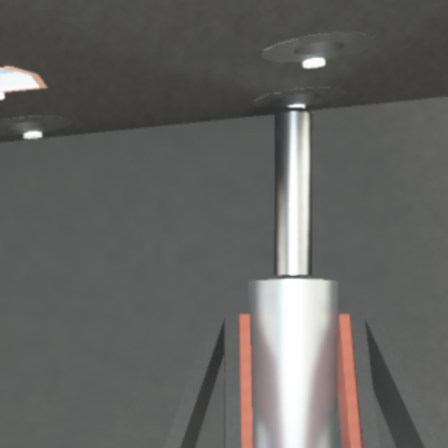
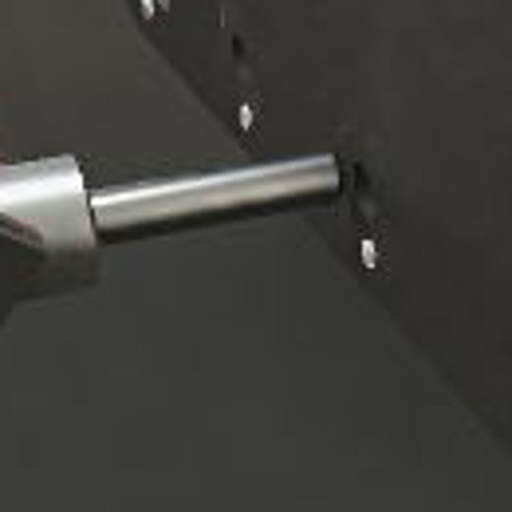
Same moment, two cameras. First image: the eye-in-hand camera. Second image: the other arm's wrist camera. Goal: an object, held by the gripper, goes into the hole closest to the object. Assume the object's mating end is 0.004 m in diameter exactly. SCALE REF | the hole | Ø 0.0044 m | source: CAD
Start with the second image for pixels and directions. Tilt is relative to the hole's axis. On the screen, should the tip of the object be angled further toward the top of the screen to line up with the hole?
Yes

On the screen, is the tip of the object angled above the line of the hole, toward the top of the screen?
No

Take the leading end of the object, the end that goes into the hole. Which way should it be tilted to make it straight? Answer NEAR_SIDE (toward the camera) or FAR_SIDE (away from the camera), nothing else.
FAR_SIDE

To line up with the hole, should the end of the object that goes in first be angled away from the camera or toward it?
away
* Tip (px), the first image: (293,109)
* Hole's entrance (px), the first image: (299,97)
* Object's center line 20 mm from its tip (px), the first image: (293,300)
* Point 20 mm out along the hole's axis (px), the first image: (317,285)
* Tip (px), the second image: (340,173)
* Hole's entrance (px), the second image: (364,190)
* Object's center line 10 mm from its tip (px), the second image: (200,199)
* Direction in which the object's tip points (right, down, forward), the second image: [0.92, -0.18, 0.34]
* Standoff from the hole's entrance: 1 mm
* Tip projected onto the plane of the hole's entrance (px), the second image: (359,169)
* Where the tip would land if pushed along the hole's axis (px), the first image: (292,95)
